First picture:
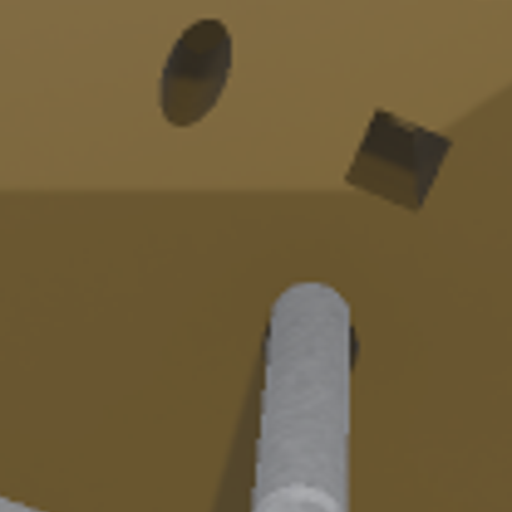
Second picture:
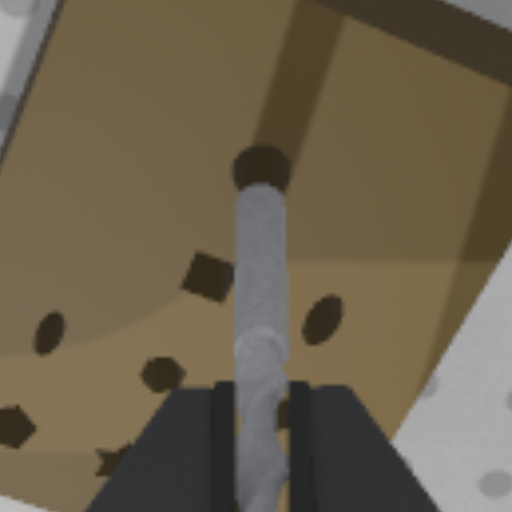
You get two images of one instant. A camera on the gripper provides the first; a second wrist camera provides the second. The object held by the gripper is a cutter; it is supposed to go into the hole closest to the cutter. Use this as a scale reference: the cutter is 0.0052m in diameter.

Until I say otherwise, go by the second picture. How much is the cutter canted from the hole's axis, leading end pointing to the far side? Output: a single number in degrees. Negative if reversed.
0.0
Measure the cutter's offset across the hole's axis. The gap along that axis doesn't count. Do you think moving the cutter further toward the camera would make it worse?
No
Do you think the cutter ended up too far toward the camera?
No
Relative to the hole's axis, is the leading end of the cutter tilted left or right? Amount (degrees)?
0.0°
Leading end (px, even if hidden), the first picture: (311, 316)
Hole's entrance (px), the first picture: (310, 348)
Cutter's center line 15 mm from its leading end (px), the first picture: (305, 415)
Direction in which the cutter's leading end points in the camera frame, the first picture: [0.00, -0.55, 0.83]
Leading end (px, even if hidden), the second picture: (260, 203)
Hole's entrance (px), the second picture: (261, 172)
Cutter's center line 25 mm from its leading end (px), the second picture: (261, 327)
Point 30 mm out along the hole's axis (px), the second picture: (262, 320)
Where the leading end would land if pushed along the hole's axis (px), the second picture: (260, 196)
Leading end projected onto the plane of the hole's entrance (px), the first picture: (311, 307)
